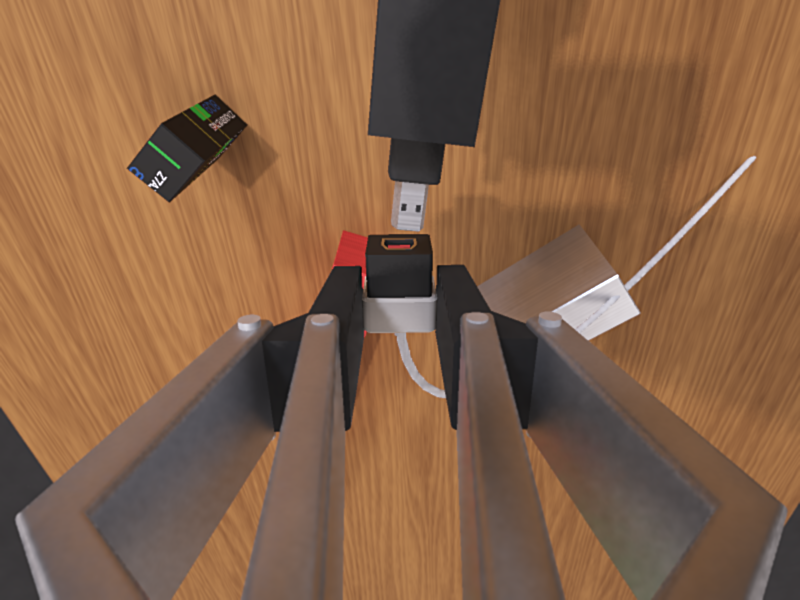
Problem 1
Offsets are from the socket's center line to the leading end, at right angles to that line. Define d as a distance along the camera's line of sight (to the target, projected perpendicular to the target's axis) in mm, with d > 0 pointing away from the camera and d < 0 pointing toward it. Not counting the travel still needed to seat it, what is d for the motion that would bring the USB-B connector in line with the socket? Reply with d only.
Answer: 14.7
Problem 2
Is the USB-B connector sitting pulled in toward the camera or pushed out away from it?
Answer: Pulled in toward the camera, 14.7 mm.
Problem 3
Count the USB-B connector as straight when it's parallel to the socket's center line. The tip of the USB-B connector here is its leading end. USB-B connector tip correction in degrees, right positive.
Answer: 6.8
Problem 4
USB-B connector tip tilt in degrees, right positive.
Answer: -6.8
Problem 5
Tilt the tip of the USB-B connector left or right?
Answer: Right
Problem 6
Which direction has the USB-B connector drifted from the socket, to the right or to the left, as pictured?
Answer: It has drifted to the right.
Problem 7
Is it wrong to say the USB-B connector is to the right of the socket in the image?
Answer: No
